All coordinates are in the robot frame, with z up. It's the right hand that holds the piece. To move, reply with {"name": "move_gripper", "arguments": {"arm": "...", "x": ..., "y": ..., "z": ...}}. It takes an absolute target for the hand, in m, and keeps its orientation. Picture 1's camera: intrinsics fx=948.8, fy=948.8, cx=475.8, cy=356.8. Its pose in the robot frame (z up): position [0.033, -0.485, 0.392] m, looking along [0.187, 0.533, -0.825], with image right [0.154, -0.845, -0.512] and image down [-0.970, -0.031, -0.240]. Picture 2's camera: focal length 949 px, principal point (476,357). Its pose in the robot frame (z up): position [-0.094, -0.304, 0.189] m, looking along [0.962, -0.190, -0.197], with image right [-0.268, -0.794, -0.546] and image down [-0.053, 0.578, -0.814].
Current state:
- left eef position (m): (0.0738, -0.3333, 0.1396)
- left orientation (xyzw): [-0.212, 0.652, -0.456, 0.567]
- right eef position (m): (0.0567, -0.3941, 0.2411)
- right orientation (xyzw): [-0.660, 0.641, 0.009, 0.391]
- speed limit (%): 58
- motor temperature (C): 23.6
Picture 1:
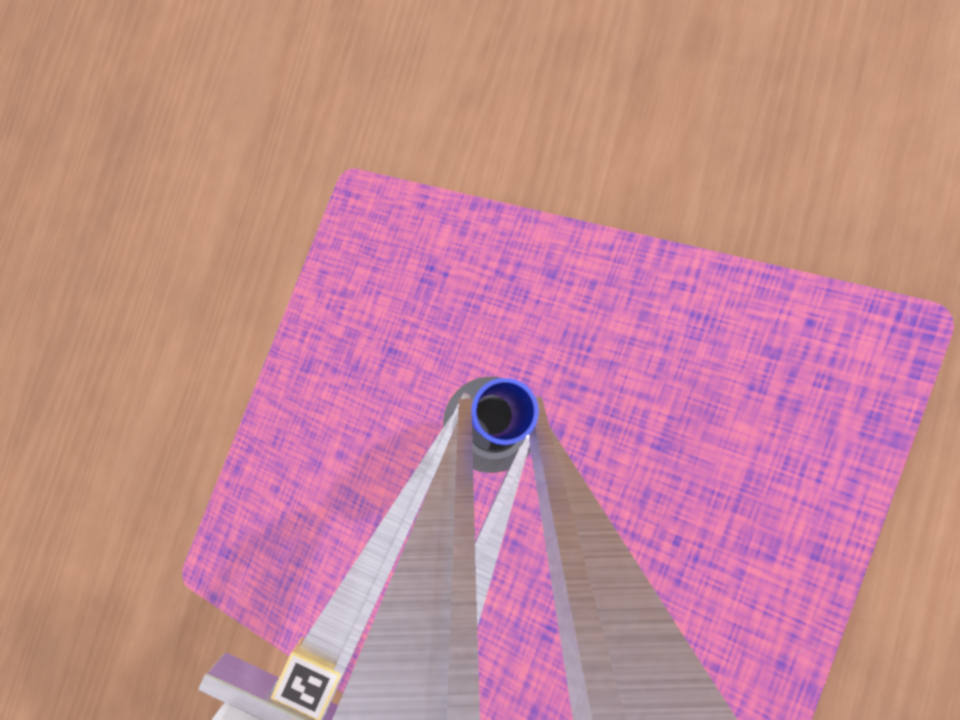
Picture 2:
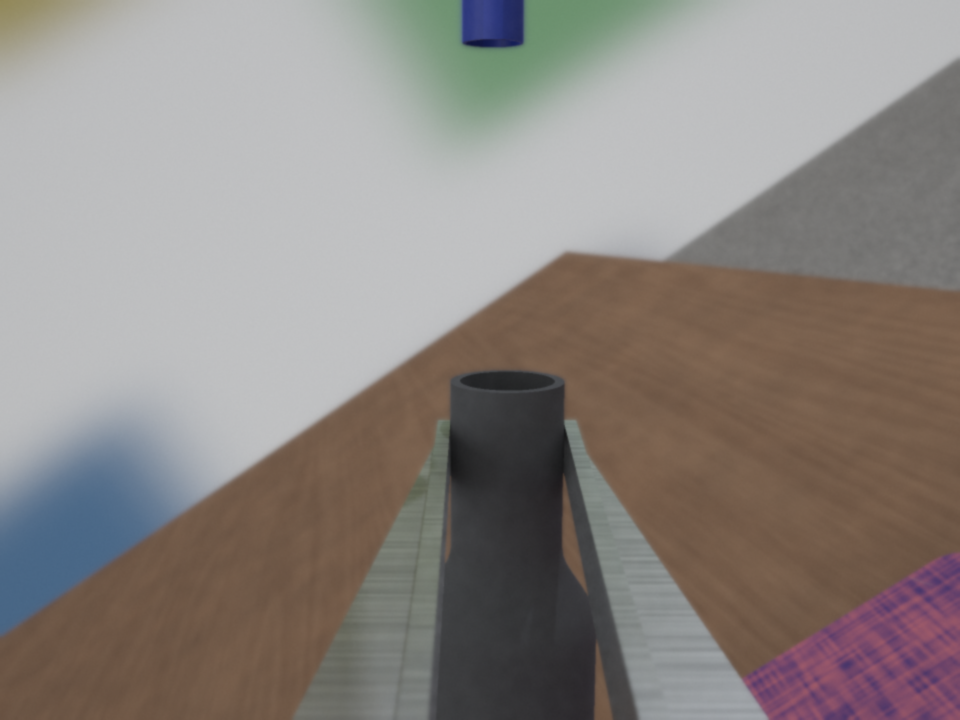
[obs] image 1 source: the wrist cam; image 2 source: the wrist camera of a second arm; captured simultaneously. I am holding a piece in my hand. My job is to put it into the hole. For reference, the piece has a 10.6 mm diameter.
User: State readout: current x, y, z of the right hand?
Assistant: (0.0567, -0.3941, 0.2411)
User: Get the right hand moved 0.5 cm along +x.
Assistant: {"name": "move_gripper", "arguments": {"arm": "right", "x": 0.0617, "y": -0.3941, "z": 0.2411}}
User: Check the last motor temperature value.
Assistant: 23.6 C
